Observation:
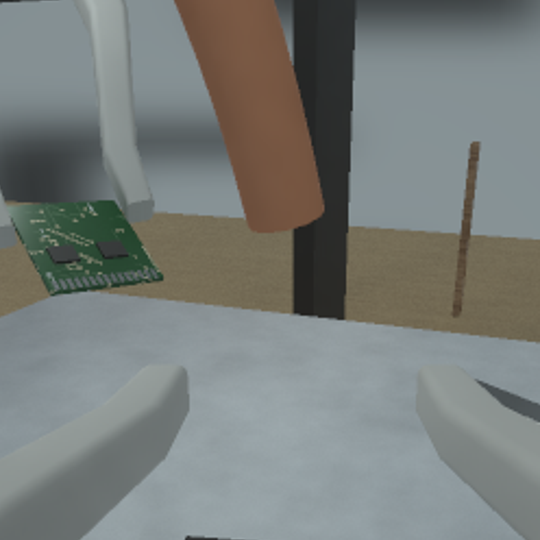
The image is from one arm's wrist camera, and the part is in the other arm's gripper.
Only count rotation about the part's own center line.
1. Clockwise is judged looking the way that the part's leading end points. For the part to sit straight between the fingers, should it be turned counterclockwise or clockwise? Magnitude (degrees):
clockwise, 11°
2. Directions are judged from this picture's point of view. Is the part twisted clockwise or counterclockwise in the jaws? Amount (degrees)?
clockwise, 11°
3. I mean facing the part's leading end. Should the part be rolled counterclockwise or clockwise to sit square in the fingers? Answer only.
counterclockwise
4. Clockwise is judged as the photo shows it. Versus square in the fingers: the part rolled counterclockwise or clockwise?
clockwise
